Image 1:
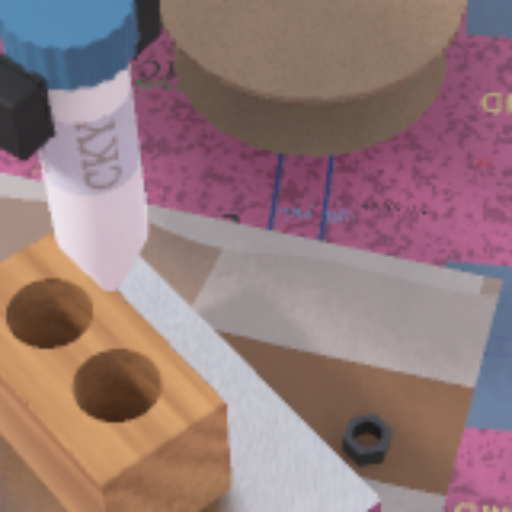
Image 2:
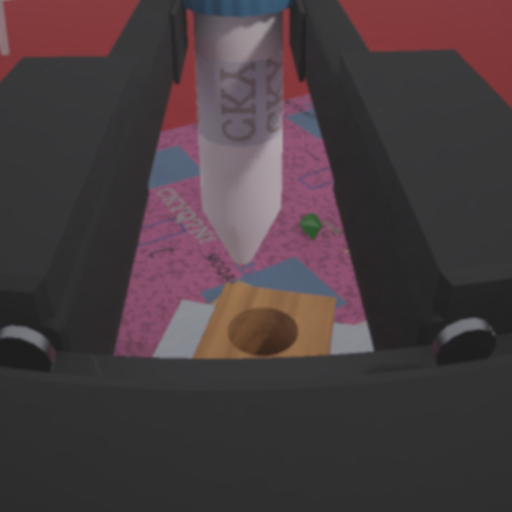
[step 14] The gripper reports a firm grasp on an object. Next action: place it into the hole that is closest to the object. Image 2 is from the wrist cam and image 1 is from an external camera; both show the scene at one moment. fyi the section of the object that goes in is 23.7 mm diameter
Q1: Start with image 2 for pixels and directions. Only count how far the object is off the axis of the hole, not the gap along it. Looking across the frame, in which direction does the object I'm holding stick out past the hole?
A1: To the left.

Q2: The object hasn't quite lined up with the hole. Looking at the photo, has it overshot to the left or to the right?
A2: It has overshot to the left.

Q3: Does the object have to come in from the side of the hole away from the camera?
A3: No
